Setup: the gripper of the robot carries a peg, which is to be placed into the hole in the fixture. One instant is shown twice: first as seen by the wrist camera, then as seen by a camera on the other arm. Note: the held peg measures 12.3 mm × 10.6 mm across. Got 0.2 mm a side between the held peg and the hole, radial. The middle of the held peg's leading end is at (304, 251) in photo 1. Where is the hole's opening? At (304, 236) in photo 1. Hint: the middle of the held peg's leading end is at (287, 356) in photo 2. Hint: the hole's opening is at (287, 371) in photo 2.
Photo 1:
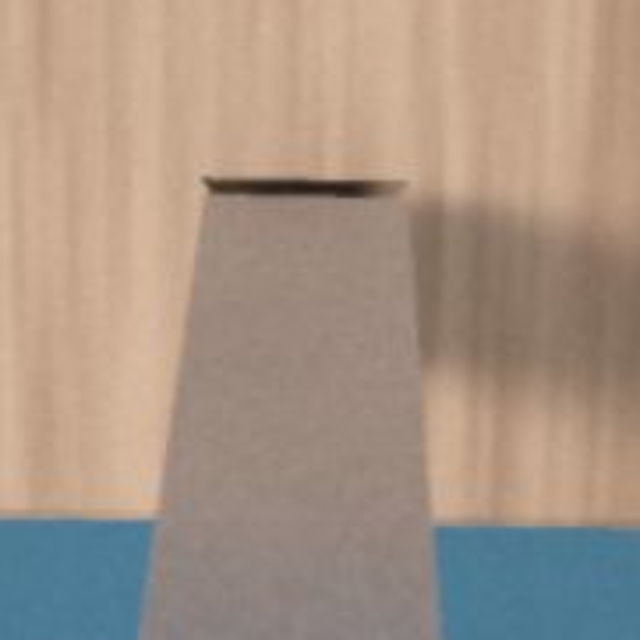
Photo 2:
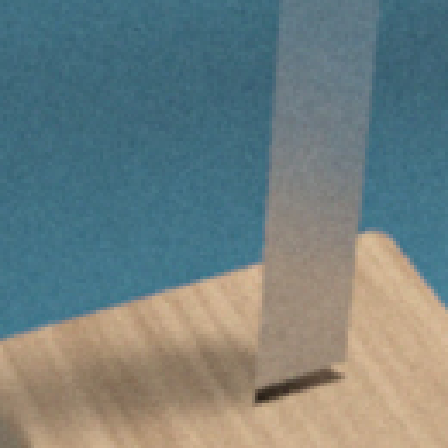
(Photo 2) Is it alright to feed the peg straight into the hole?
Yes. It's lined up and straight, so slide it straight in.
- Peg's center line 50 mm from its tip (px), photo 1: (291, 630)
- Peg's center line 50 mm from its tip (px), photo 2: (312, 24)
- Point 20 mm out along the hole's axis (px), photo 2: (295, 248)
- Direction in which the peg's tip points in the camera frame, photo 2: [-0.02, 0.83, 0.56]
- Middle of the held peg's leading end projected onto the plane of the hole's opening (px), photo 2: (286, 371)
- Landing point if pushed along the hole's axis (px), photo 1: (304, 238)
